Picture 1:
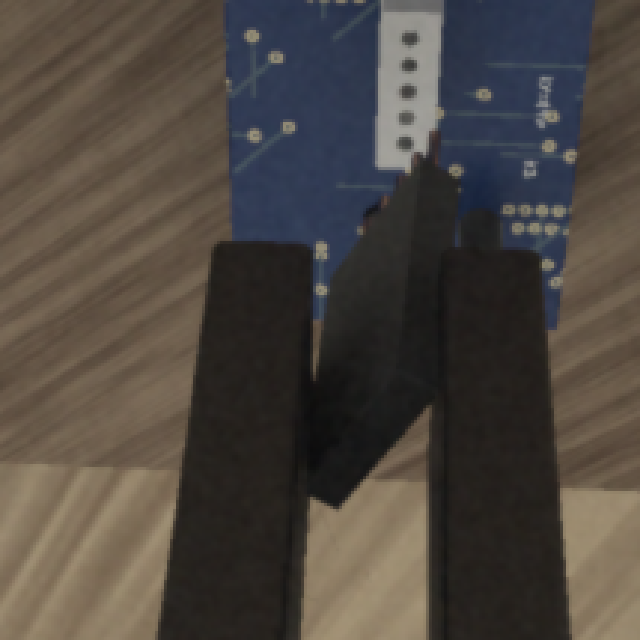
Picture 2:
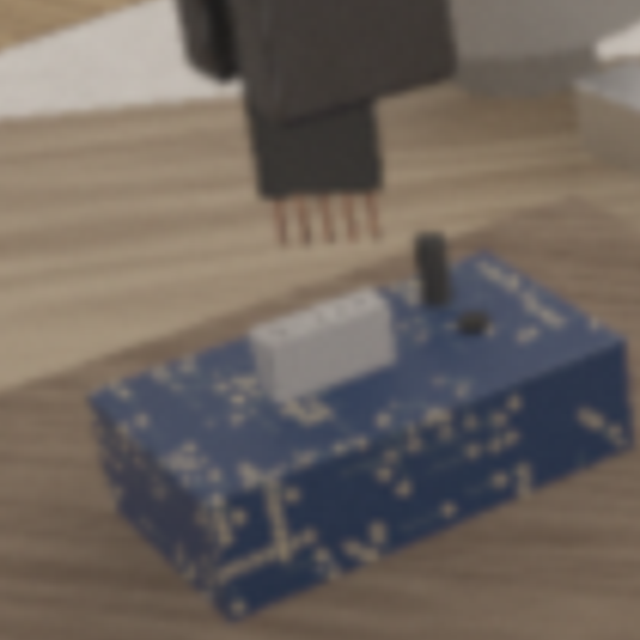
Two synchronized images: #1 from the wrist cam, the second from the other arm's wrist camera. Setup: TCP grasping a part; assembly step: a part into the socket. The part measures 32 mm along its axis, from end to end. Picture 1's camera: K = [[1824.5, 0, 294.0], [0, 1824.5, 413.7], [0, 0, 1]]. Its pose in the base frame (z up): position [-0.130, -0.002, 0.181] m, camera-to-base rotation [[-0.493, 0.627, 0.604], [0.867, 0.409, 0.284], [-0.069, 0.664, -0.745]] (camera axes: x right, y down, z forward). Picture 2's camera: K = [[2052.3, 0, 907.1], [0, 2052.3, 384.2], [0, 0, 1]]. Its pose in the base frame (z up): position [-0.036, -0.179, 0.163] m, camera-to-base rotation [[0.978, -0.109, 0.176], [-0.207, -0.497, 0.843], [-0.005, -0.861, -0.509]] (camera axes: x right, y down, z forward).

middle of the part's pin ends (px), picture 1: (401, 179)
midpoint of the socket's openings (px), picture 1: (407, 92)
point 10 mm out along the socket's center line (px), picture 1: (404, 160)
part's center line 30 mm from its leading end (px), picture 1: (368, 425)
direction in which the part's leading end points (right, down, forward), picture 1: [0.12, -0.66, 0.74]
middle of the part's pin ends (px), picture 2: (330, 242)
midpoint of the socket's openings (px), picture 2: (319, 316)
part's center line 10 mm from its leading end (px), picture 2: (319, 164)
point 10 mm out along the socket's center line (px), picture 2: (306, 239)
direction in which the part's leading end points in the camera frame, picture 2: [-0.03, 0.84, 0.54]
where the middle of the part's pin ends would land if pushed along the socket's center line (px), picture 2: (341, 310)
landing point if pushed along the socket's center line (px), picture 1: (403, 120)
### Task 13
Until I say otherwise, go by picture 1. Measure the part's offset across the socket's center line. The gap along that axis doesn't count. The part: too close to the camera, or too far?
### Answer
Too far
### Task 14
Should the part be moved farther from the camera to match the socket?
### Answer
No
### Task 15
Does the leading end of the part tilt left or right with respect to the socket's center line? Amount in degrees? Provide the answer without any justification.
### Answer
right, 3°
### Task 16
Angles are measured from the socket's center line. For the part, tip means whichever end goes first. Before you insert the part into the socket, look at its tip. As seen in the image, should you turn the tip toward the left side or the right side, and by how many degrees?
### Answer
The left side, 3 degrees
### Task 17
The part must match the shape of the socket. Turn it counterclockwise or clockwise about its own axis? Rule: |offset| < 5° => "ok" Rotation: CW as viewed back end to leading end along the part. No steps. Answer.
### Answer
counterclockwise
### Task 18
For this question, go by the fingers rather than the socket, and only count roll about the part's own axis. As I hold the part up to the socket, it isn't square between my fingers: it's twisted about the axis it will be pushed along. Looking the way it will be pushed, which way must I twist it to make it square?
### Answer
Counterclockwise
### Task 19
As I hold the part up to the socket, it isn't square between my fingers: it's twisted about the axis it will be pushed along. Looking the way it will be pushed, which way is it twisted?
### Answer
Clockwise
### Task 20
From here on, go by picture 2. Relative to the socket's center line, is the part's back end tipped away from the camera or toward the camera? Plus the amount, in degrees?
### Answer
toward, 3°
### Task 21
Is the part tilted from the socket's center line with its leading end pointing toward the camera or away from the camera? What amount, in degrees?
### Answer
away, 3°
